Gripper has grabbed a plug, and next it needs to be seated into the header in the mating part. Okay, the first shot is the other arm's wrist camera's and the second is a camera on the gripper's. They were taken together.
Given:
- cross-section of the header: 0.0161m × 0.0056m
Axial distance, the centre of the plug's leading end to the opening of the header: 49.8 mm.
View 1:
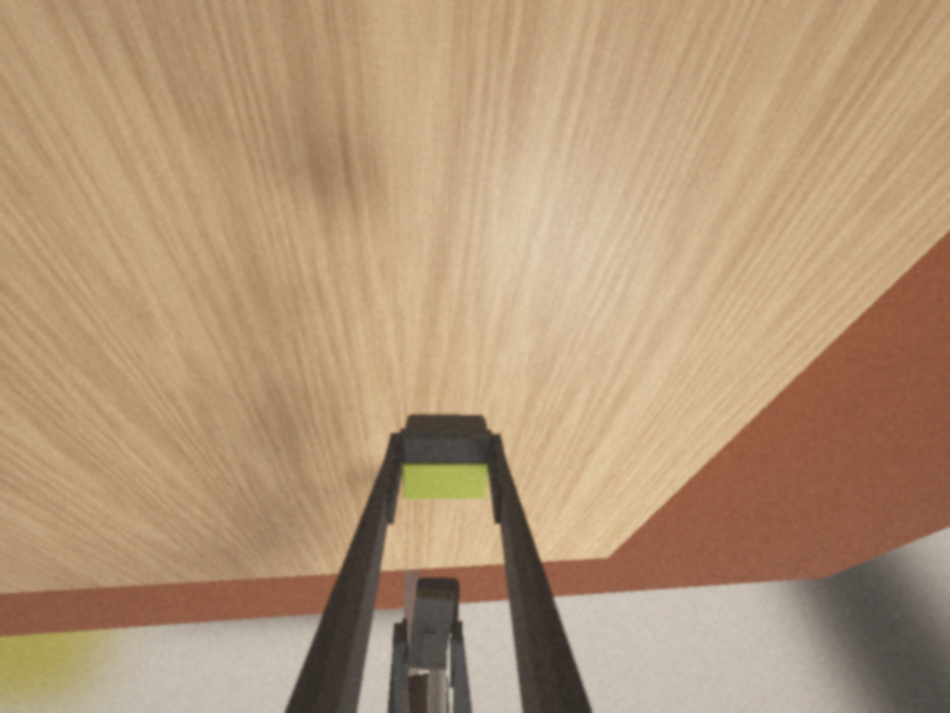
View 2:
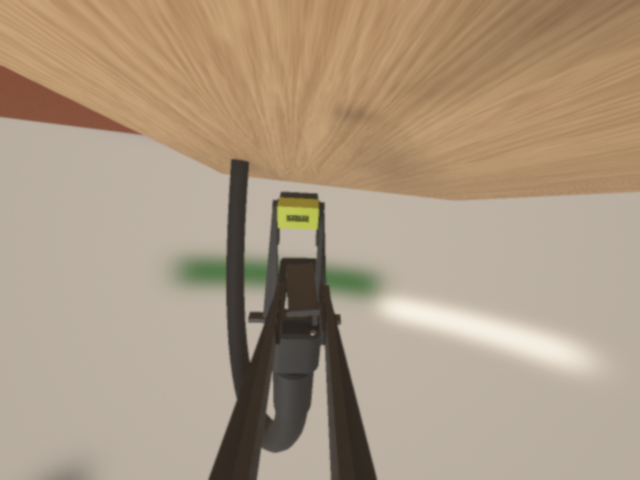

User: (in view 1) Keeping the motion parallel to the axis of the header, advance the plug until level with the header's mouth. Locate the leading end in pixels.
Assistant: [437, 483]
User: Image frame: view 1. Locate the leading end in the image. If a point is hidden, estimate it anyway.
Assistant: [435, 594]
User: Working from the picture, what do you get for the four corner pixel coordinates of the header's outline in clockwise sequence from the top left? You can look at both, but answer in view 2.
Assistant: [286, 214], [309, 215], [308, 222], [286, 221]
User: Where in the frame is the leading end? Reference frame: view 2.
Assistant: [299, 266]
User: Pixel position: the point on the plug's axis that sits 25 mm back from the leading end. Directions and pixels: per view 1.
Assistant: [427, 652]
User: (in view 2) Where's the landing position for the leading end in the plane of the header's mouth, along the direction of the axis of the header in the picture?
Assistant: [301, 218]
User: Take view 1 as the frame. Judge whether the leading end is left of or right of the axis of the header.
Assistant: left
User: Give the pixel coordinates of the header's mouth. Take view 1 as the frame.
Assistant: [445, 483]
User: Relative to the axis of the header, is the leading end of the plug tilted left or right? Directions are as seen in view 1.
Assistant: right
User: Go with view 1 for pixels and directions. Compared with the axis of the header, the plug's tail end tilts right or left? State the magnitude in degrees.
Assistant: left, 7°
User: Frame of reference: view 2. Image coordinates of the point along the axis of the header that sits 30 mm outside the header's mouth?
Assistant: [295, 244]
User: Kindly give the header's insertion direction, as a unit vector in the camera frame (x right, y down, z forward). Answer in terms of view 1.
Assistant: [0.04, -0.96, -0.27]
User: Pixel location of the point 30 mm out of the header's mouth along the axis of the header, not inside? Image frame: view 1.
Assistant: [443, 552]
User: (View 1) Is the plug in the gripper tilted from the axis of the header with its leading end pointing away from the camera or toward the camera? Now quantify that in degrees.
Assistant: away, 10°
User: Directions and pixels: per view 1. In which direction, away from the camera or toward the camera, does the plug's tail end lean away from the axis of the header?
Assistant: toward
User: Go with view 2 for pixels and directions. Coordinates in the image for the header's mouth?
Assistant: [297, 218]
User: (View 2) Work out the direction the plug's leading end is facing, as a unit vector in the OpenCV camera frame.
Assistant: [-0.12, -0.74, 0.66]
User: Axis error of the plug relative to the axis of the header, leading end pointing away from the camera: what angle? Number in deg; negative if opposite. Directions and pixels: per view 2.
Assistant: -10
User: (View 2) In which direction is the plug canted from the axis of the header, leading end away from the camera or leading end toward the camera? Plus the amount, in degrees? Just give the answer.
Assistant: toward, 10°
